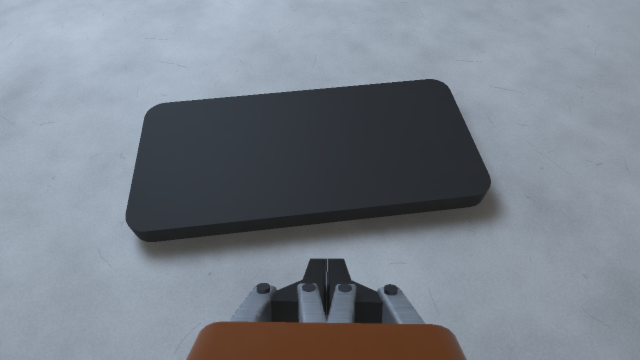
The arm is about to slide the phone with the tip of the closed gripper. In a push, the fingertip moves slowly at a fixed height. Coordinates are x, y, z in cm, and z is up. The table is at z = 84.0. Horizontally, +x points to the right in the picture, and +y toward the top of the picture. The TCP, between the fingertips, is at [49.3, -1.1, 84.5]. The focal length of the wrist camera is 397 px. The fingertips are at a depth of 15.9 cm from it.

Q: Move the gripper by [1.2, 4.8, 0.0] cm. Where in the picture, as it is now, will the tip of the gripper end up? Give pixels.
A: [351, 175]

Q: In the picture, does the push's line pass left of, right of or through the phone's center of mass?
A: Right of it

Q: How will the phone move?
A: It slides, and turns counterclockwise by about 15° (seen from above).
